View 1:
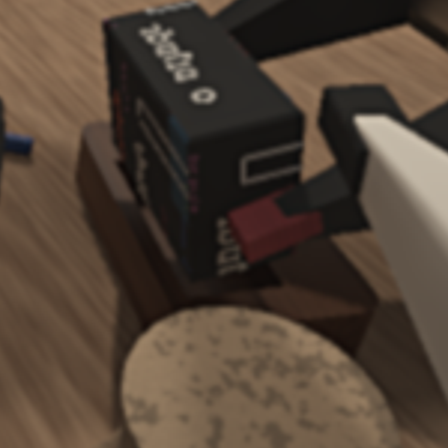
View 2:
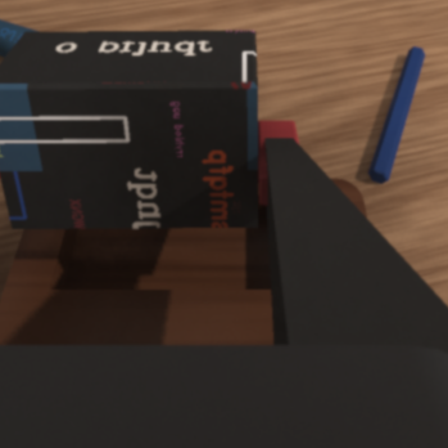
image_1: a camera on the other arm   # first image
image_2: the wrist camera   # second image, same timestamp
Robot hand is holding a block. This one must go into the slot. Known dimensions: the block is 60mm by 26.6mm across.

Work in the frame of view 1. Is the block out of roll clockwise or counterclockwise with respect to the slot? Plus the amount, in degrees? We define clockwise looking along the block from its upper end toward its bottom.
0°
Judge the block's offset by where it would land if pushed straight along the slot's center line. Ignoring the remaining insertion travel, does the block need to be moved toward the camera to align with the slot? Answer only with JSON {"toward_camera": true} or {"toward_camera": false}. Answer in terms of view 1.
{"toward_camera": false}
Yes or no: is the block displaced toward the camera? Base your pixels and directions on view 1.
Yes
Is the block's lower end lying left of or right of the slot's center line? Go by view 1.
left
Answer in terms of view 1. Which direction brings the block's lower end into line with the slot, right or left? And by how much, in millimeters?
right, 0.7 mm
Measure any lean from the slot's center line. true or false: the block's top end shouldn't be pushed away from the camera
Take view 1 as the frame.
false
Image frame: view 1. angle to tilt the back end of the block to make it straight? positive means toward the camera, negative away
-7°
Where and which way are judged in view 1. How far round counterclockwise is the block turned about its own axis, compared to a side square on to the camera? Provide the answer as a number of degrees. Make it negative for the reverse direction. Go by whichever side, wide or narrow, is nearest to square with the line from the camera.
22
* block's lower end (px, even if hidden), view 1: x=194, y=195
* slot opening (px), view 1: x=191, y=217
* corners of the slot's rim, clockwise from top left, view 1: x=113, y=160, x=194, y=156, x=285, y=286, x=187, y=297
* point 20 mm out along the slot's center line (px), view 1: x=206, y=159
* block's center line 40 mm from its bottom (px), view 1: x=191, y=64
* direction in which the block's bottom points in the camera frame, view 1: [0.10, 0.82, 0.57]
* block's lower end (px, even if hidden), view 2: x=144, y=192
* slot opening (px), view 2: x=173, y=238
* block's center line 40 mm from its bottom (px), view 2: x=130, y=61
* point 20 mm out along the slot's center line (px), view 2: x=167, y=196
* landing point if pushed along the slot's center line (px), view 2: x=149, y=221
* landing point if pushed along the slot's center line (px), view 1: x=184, y=235
